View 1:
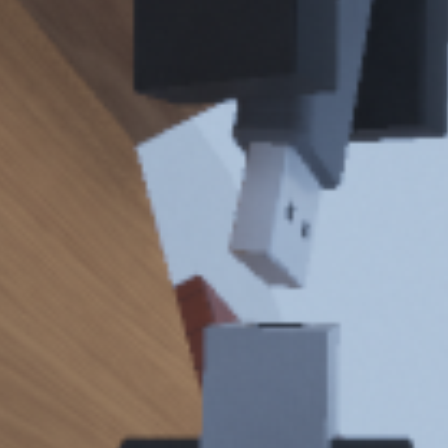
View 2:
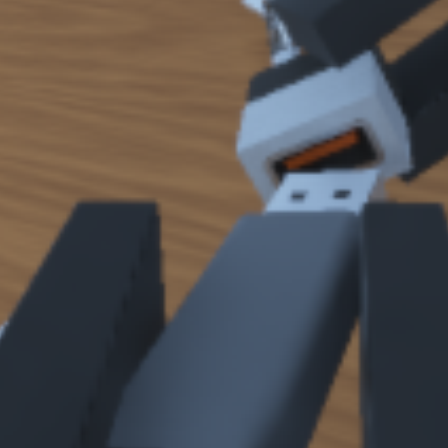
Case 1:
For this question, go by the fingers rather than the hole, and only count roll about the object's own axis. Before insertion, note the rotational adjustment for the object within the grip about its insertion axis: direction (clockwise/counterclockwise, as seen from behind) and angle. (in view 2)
Clockwise, 13°
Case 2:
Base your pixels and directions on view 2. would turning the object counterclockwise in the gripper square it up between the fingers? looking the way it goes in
no
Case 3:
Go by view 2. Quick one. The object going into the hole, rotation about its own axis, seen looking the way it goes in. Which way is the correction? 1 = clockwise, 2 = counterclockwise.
2
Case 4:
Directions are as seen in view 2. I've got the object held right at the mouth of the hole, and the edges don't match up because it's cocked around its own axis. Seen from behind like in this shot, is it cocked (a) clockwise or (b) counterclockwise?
a
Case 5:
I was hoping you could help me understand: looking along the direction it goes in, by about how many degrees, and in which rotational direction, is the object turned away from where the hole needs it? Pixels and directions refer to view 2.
13° clockwise
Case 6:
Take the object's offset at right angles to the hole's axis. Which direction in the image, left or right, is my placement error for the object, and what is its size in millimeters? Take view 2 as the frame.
Right, 1.6 mm
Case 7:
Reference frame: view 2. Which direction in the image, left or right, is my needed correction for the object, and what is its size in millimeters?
Left, 1.6 mm
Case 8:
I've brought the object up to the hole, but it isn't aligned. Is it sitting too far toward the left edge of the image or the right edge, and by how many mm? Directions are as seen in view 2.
The right edge, 1.6 mm
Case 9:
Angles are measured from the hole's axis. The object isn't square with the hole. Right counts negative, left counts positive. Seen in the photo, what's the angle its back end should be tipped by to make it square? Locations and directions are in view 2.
-16°
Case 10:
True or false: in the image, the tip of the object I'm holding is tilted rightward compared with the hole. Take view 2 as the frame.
True
